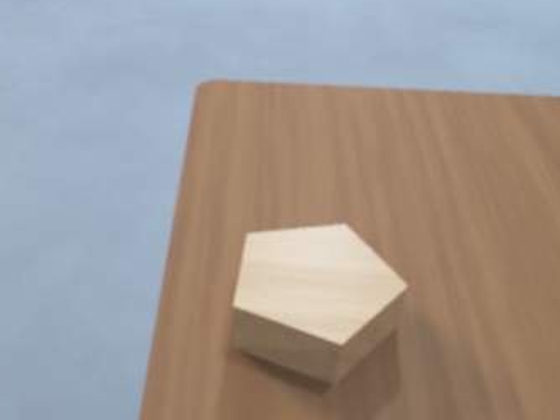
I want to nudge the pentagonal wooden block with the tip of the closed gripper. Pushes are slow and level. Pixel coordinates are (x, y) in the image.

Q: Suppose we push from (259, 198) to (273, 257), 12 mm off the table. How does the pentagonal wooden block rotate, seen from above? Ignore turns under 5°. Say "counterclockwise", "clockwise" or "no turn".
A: counterclockwise

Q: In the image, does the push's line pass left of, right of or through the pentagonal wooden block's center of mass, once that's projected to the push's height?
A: Left of it

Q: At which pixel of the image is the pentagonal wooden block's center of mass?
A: (312, 296)
